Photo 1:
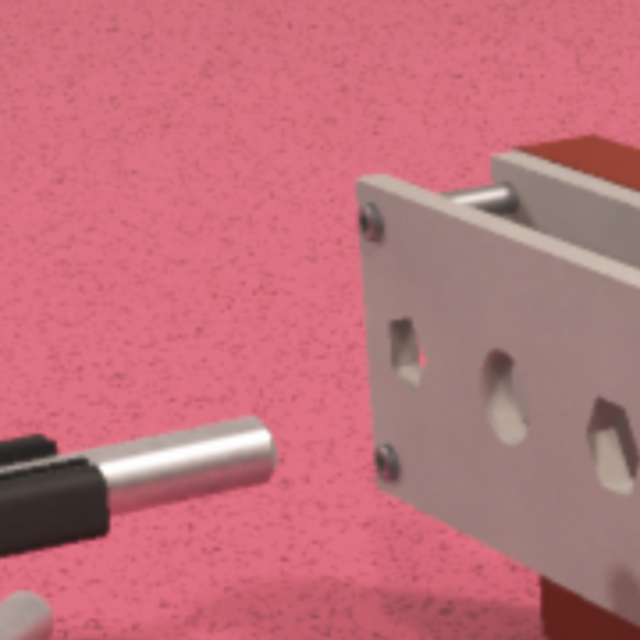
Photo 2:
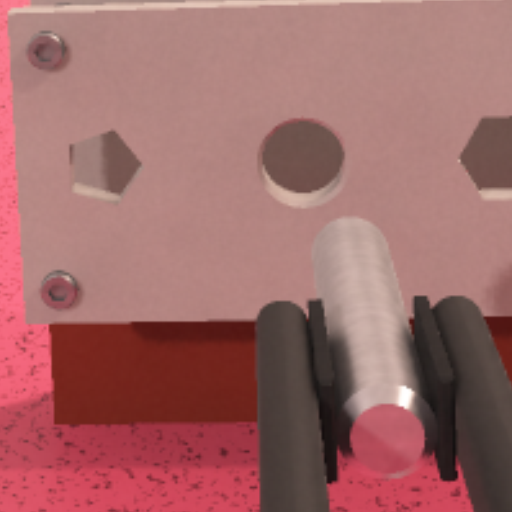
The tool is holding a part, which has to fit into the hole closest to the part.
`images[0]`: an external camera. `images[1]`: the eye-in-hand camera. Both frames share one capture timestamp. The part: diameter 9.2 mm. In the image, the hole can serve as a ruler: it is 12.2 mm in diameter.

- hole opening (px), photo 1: (504, 397)
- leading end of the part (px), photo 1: (266, 448)
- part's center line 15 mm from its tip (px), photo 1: (162, 470)
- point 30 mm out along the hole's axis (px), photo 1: (310, 437)
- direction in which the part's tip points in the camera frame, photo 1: [0.85, -0.20, 0.49]
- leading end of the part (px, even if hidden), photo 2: (349, 250)
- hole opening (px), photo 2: (303, 163)
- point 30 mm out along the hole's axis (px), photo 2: (313, 235)
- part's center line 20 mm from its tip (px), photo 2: (363, 318)
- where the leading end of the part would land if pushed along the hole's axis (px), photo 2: (330, 155)
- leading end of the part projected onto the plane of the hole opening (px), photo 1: (517, 396)

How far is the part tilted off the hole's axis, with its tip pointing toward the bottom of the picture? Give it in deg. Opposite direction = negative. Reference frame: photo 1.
0

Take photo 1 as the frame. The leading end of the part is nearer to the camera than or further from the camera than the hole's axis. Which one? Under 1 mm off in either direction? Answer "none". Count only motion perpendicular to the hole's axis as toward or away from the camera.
nearer

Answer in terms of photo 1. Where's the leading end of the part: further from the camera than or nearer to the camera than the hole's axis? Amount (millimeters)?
4.0 mm nearer
